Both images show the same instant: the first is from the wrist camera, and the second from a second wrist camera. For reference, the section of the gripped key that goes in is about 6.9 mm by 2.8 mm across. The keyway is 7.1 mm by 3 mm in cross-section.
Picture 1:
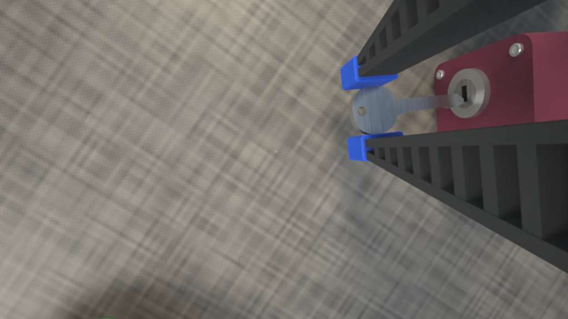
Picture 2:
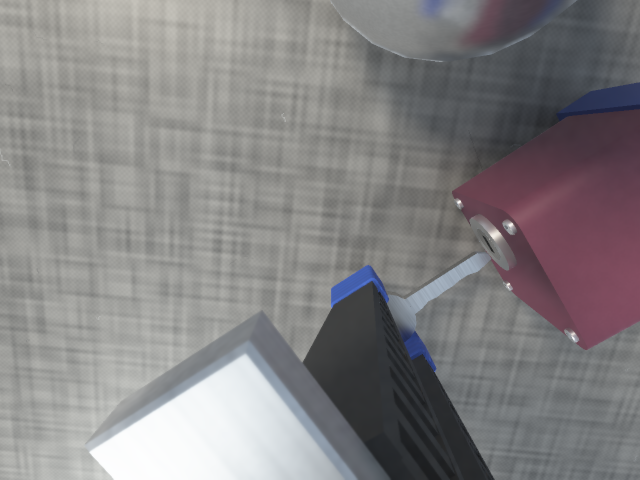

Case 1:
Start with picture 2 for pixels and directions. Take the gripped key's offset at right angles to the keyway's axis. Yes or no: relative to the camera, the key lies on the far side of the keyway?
Yes
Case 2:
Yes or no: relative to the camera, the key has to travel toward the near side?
Yes
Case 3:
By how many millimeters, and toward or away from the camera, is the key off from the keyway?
1.1 mm away from the camera.
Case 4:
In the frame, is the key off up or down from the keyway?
down
